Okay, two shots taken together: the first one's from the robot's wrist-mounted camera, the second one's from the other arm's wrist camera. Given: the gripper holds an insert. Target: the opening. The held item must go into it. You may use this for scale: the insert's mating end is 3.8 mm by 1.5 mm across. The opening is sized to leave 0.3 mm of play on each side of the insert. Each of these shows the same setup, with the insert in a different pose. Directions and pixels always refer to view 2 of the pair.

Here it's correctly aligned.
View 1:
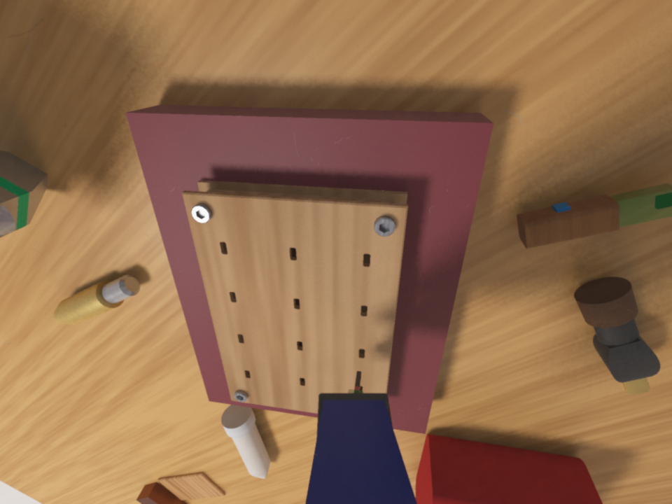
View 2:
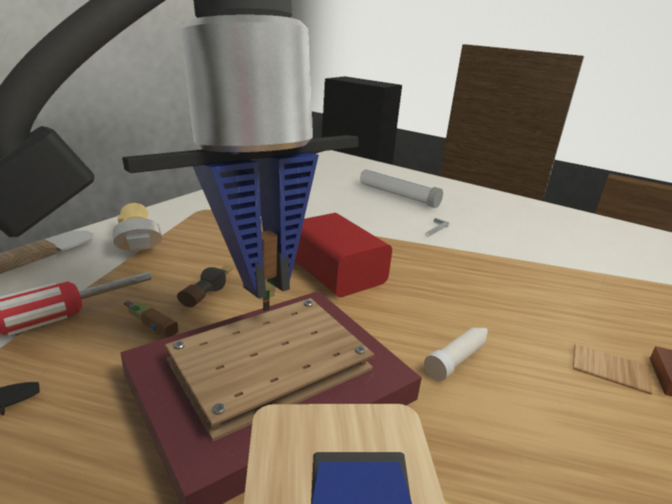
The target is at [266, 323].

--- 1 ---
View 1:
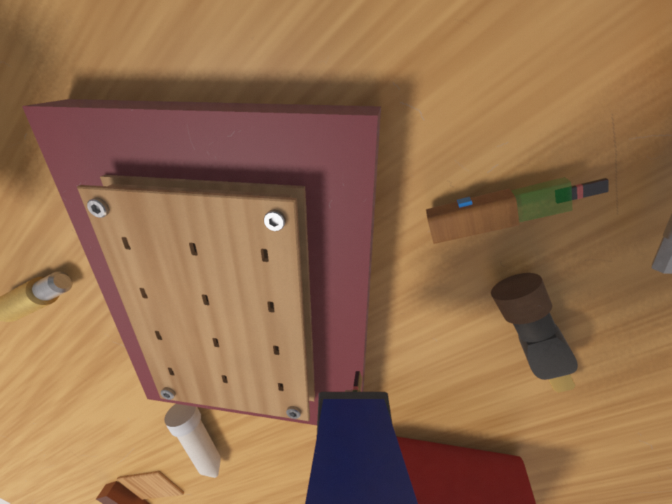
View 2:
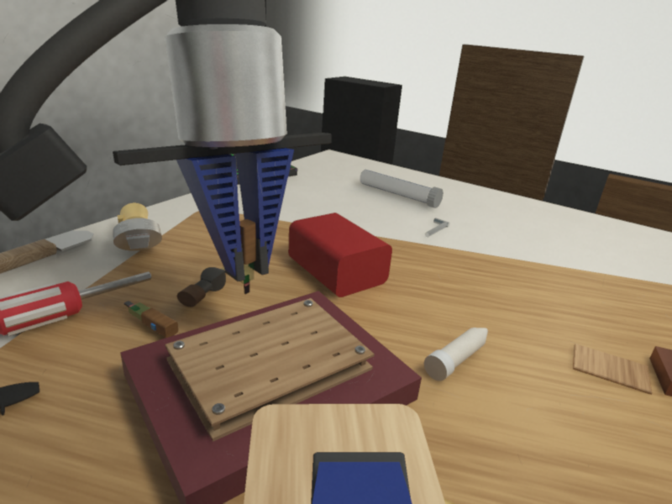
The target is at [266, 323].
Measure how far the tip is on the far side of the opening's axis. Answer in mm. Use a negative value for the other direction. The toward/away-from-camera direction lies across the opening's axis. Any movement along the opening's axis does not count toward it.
+26.0
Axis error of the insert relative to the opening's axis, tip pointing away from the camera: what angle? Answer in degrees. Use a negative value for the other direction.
0

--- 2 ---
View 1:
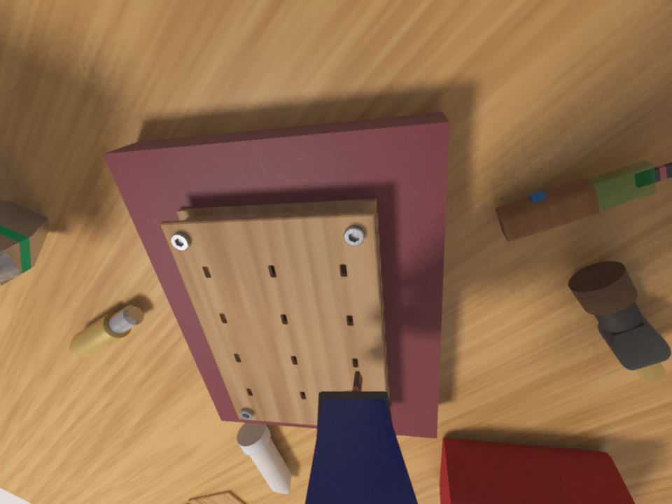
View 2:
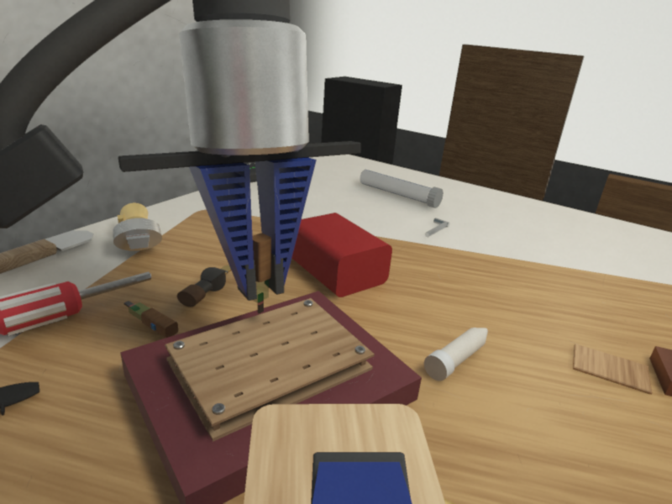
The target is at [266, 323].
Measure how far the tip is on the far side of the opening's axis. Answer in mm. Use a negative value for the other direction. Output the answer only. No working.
+0.9
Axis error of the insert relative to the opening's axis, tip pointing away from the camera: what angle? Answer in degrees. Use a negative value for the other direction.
0
